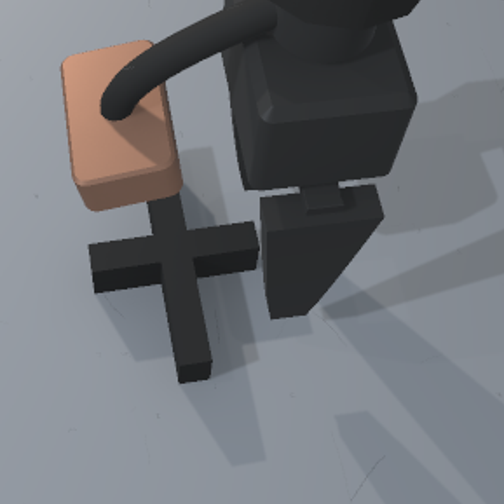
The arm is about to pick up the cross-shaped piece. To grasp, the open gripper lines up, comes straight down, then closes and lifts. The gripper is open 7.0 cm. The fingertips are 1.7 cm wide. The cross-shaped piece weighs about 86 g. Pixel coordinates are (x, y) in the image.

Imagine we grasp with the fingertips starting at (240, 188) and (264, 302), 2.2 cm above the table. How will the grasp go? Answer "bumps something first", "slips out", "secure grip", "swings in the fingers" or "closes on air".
secure grip
